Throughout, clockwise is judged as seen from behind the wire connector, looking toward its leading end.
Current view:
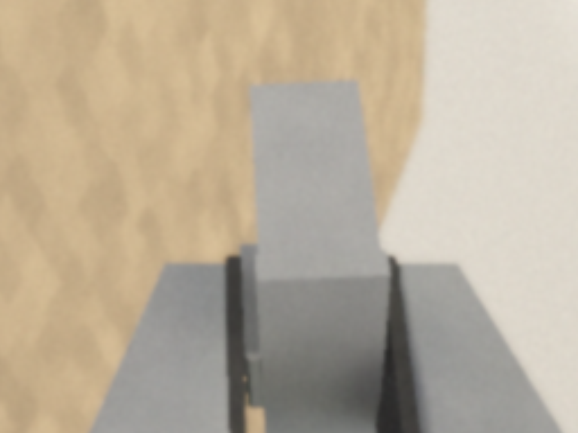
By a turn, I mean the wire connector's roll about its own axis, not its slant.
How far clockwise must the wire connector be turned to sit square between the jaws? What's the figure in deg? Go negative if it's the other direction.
4
